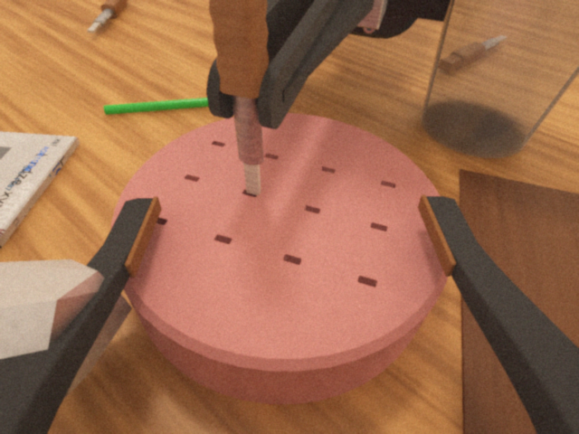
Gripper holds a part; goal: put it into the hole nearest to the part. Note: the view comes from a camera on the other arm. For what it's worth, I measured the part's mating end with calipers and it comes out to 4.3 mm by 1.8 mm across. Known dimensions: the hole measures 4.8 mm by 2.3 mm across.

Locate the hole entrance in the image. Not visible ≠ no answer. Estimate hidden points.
(250, 193)

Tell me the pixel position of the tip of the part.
(253, 192)

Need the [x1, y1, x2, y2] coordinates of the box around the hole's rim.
[241, 189, 258, 197]

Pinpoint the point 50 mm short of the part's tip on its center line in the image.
(240, 25)

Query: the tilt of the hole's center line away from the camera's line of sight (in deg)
46.3°

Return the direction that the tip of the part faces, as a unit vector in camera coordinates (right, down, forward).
[-0.01, 0.63, 0.78]

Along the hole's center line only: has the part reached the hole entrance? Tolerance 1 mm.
yes

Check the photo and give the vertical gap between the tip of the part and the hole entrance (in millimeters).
0.2 mm

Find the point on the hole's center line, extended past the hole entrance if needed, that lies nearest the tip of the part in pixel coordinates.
(250, 192)

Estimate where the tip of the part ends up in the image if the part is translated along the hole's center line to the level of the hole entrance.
(253, 192)

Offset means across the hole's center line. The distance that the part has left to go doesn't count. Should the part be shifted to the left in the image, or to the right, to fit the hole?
It should be shifted to the left.

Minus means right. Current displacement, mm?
-1.2 mm

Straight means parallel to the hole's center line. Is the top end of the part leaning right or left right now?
Left

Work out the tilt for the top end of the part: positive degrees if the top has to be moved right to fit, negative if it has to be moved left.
+1.6°

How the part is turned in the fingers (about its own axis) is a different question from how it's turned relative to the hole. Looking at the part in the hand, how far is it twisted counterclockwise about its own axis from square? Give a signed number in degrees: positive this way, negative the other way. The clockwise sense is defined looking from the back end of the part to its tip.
0.0

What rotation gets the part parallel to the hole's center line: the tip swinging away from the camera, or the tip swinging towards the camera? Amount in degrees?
towards, 3.6°

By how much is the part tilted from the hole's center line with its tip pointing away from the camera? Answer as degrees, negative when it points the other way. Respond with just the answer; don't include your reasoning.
3.6

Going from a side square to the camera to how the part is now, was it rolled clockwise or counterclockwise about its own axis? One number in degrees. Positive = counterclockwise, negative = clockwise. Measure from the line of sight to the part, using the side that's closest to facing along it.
-25.2
